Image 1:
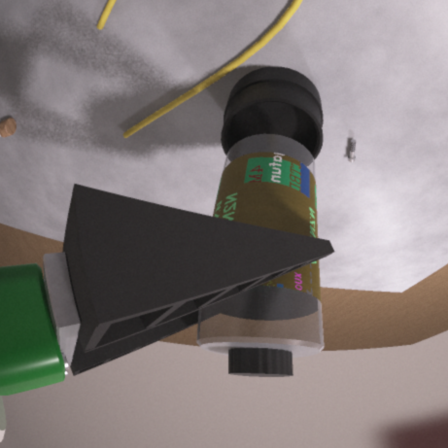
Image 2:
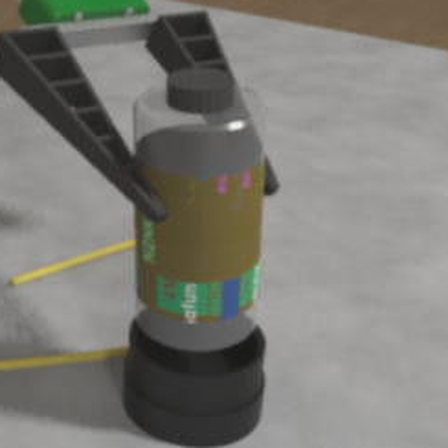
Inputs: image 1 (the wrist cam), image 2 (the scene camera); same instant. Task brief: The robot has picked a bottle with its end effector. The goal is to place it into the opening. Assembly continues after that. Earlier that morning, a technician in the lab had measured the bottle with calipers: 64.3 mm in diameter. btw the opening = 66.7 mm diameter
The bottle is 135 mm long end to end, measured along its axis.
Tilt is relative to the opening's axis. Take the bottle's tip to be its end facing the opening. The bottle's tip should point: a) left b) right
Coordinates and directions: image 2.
a
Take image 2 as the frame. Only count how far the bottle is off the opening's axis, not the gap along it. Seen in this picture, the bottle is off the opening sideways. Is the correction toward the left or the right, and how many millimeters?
Toward the right, 1.5 mm
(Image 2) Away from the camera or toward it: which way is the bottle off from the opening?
toward
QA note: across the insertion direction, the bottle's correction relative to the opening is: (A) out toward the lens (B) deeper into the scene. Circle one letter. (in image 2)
B
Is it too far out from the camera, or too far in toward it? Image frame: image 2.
Too far in toward the camera, 8.4 mm.
